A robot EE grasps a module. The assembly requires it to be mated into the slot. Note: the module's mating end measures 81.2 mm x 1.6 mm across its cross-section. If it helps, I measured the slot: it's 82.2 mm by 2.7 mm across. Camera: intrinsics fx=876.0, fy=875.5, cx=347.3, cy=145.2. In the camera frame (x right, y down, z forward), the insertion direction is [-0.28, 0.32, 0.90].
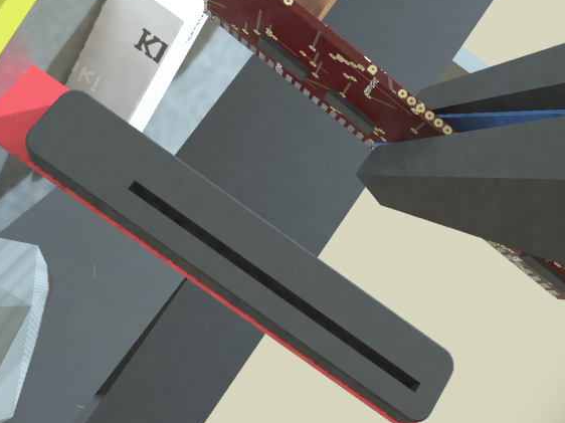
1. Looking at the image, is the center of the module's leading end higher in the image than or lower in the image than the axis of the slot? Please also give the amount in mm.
13.5 mm higher

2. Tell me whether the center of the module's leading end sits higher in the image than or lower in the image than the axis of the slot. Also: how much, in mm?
13.5 mm higher

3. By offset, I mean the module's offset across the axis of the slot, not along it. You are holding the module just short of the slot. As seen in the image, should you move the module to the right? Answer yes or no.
No

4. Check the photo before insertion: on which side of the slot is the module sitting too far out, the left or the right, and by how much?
The right, 6.8 mm

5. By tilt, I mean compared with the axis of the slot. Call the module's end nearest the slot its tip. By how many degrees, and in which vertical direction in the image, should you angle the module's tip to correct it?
10.1° down

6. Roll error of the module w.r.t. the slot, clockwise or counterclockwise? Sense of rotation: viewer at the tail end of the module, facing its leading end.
clockwise
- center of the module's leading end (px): (383, 153)
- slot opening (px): (275, 287)
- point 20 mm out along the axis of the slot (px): (294, 270)
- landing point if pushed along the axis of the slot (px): (304, 232)
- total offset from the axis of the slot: 15.1 mm
